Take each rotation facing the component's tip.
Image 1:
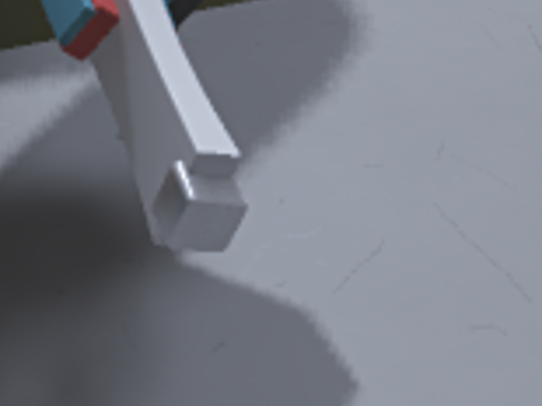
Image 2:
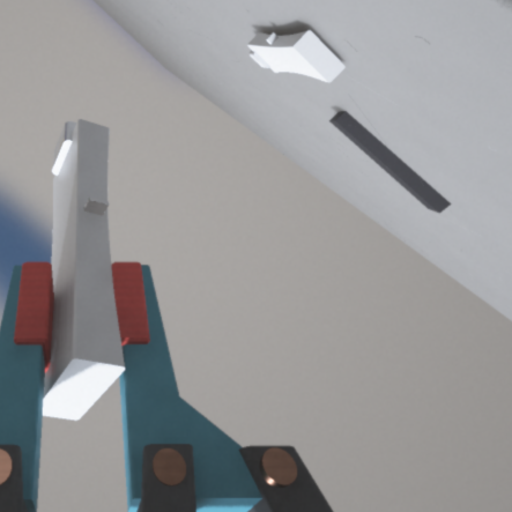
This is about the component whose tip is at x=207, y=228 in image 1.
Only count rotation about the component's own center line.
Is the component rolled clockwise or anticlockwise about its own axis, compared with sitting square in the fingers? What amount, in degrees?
anticlockwise, 19.8 deg

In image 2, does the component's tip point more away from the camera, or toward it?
away
